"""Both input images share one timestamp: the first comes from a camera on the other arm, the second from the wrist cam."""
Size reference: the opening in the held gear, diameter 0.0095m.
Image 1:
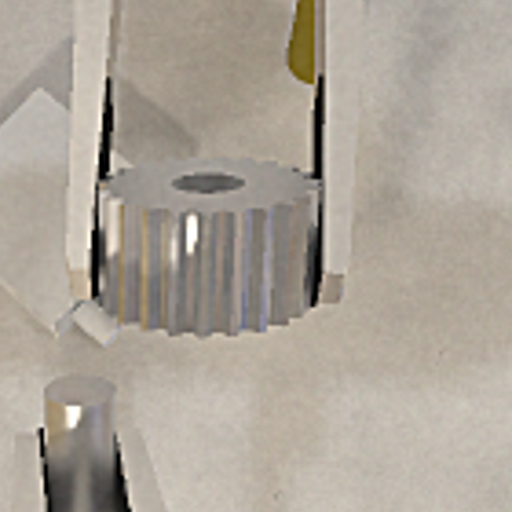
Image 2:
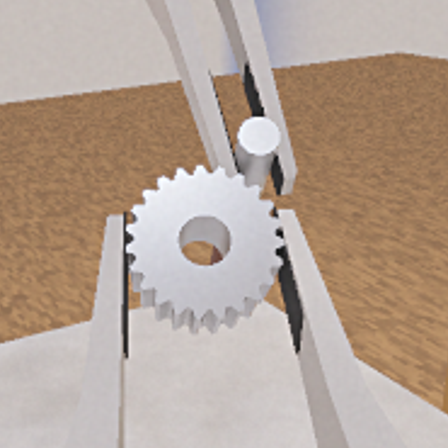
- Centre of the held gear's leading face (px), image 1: (203, 298)
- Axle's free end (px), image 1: (80, 389)
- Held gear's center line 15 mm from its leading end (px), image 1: (207, 189)
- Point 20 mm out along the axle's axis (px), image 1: (78, 226)
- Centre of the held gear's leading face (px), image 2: (199, 263)
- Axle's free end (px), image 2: (259, 135)
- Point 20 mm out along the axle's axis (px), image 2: (272, 87)
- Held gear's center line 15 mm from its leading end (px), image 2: (204, 241)
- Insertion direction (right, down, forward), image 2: [0.03, 0.30, 0.95]
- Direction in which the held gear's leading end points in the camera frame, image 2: [0.02, 0.27, 0.96]
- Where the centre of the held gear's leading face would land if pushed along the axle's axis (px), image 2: (199, 265)
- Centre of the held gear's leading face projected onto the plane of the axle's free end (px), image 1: (203, 305)
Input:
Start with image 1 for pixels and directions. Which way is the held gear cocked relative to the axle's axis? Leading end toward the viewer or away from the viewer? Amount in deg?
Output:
Toward, 1.5°
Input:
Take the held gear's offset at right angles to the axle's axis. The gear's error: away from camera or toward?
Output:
Away from the camera.
